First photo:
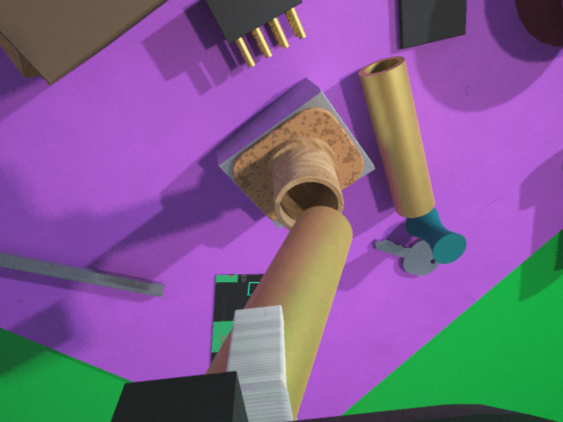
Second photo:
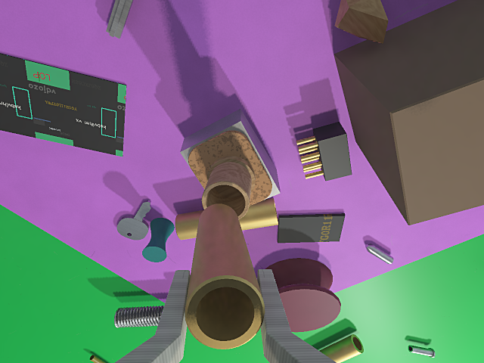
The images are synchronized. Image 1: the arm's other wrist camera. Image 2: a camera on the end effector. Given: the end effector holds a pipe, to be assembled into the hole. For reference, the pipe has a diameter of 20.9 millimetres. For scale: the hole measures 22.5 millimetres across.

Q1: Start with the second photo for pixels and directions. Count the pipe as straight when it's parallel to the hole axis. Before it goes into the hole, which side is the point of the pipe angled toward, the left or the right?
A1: It's angled toward the left.
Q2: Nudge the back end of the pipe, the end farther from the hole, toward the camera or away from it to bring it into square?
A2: Away from it
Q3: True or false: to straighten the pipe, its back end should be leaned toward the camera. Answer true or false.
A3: false
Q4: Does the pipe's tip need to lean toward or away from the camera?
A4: It needs to lean toward the camera.
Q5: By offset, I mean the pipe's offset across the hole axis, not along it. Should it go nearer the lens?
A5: Yes
